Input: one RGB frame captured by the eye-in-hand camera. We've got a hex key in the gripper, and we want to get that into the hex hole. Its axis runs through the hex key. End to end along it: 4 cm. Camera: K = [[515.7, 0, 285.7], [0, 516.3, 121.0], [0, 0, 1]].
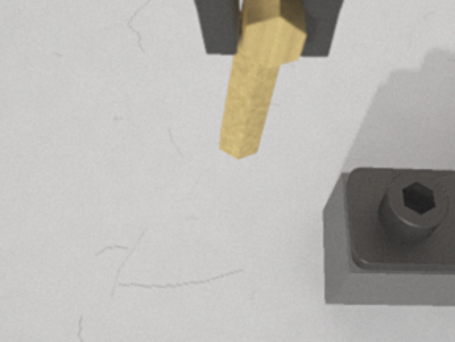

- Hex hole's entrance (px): (418, 197)
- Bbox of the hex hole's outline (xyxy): [402, 182, 435, 213]
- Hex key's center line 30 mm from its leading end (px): (265, 18)
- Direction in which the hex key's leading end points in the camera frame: [-0.20, 0.64, 0.74]
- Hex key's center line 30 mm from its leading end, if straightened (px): (238, 32)
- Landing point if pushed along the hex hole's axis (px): (238, 208)
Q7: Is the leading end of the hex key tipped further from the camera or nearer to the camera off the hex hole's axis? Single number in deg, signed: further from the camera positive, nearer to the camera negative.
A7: -9
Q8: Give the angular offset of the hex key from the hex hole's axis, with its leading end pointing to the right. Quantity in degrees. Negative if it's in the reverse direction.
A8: -4
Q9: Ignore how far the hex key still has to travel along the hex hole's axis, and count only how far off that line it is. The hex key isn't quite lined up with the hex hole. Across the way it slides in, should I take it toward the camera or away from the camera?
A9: away
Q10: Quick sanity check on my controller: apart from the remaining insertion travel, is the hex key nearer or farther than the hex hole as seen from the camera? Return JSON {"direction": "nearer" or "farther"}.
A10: {"direction": "nearer"}
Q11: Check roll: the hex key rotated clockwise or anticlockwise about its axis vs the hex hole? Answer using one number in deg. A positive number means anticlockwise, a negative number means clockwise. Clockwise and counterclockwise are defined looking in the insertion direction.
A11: 0
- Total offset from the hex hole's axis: 44.5 mm
